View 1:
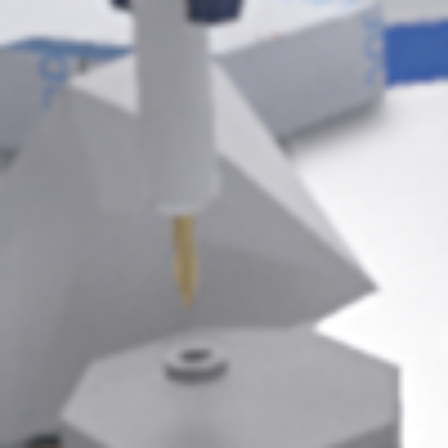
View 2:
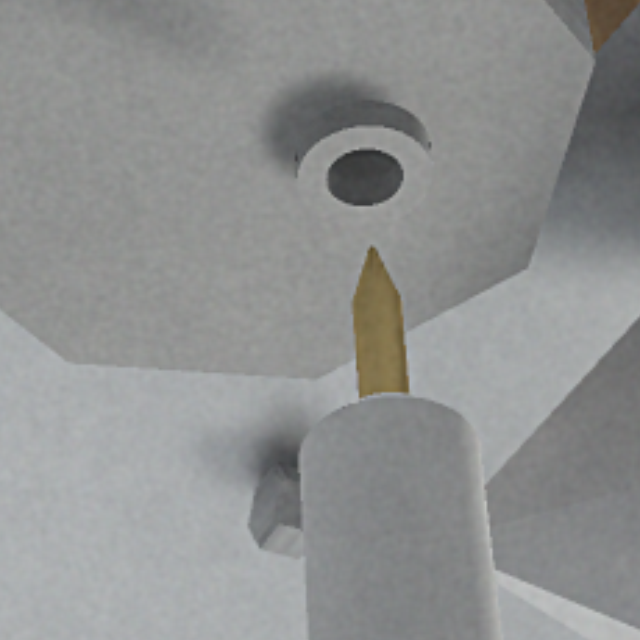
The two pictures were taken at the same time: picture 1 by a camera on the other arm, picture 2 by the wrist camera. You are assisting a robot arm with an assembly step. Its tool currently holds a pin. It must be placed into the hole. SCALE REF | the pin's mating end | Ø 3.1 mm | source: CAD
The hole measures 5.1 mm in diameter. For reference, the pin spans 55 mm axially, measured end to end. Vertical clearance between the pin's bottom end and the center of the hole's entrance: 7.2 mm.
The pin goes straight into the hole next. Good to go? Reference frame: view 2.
Yes. It's lined up and straight, so push it straight in.
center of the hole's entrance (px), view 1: (195, 355)
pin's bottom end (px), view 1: (188, 308)
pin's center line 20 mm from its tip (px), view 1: (179, 171)
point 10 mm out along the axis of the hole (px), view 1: (190, 288)
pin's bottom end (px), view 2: (372, 249)
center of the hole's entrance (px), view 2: (364, 178)
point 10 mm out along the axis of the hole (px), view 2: (373, 287)
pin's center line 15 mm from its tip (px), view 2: (387, 430)
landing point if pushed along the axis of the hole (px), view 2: (366, 171)
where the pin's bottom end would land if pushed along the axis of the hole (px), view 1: (192, 356)
